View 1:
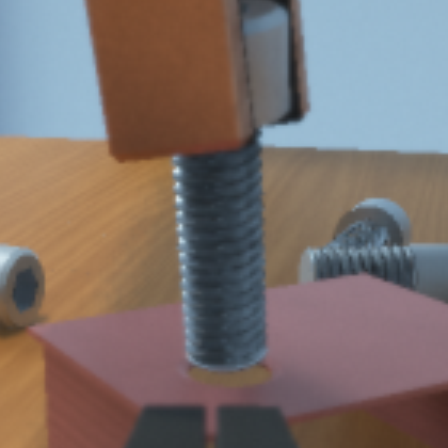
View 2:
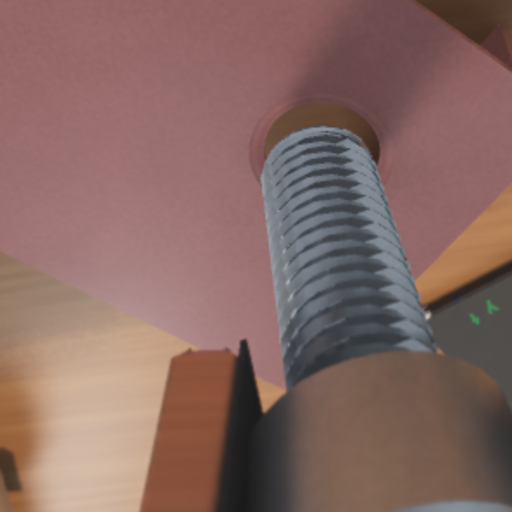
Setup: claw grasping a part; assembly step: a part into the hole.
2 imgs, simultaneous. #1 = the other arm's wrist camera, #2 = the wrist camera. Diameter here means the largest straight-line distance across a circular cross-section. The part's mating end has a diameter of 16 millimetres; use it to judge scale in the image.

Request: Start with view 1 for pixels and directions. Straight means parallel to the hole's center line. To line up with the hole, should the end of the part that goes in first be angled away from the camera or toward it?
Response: toward
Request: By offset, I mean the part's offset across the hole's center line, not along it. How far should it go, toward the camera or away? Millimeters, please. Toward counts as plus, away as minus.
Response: +0.8 mm
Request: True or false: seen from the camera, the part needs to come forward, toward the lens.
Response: True
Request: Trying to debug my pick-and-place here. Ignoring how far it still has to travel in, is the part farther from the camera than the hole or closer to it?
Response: Farther
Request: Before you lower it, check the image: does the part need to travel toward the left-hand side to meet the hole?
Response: No
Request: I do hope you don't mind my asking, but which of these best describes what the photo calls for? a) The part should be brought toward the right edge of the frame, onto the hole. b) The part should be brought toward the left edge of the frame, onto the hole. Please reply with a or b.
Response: a
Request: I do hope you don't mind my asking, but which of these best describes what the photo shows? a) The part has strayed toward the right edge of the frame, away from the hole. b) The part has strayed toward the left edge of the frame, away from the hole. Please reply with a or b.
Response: b
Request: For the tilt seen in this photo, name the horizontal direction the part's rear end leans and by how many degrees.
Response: Left, 4.3°
